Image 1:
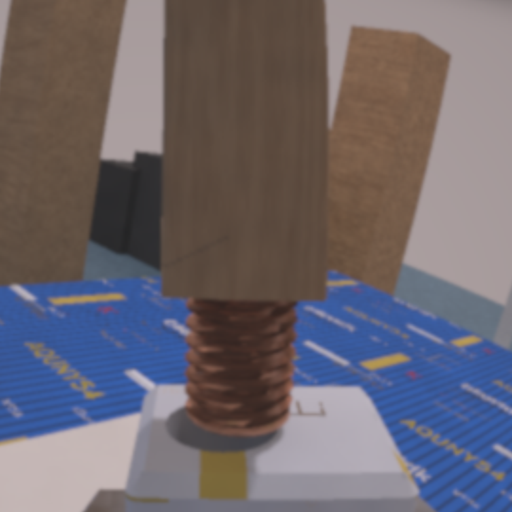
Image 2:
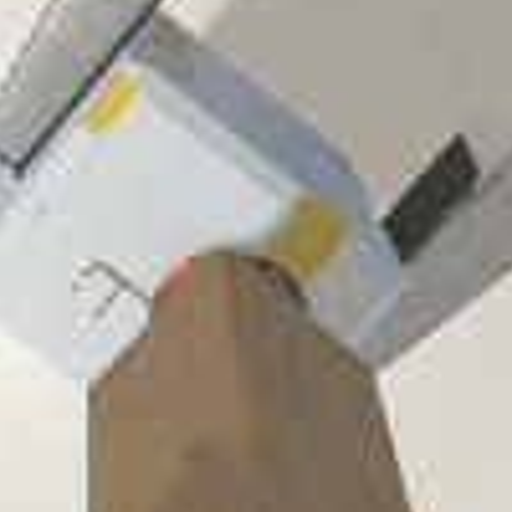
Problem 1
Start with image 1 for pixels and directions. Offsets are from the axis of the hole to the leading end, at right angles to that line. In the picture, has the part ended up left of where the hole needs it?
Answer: No
